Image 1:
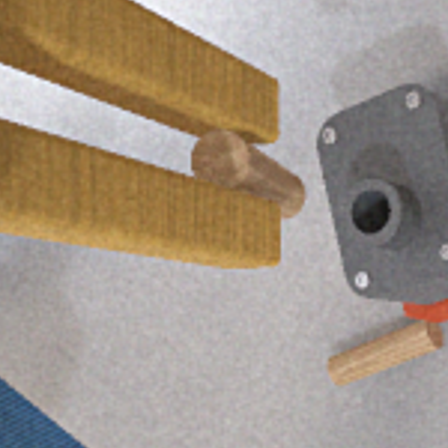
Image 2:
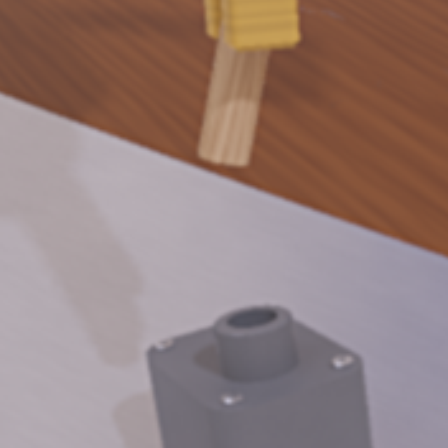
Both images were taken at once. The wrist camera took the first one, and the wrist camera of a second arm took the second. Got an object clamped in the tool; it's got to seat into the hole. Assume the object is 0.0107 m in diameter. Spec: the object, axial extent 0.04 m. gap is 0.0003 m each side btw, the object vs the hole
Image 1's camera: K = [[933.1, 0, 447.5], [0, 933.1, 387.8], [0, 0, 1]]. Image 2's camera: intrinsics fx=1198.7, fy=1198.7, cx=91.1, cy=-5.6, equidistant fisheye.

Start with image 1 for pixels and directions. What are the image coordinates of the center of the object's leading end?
[281, 195]
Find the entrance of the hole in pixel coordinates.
[370, 211]
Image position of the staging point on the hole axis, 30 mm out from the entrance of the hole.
[304, 193]
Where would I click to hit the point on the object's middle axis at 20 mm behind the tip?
[254, 179]
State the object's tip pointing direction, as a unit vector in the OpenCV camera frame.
[0.10, -0.05, 0.99]
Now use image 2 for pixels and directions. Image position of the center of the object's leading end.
[222, 158]
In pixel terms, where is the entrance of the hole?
[252, 318]
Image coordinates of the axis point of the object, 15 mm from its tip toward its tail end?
[235, 89]
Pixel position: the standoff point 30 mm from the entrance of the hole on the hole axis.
[231, 188]
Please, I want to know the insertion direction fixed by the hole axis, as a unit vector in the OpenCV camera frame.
[0.17, 0.98, 0.06]
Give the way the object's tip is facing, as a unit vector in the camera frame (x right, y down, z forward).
[-0.17, 0.98, 0.06]
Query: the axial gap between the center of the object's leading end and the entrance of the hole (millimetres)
37.1
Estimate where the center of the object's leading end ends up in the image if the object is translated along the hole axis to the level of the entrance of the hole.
[248, 321]
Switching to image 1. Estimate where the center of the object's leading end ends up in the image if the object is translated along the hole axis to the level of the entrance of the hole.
[367, 217]
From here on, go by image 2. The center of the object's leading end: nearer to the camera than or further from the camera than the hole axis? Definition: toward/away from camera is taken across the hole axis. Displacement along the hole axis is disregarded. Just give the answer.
Nearer
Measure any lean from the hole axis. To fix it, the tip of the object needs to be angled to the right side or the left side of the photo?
It needs to be angled to the right side.
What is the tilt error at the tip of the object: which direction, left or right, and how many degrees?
Left, 20°
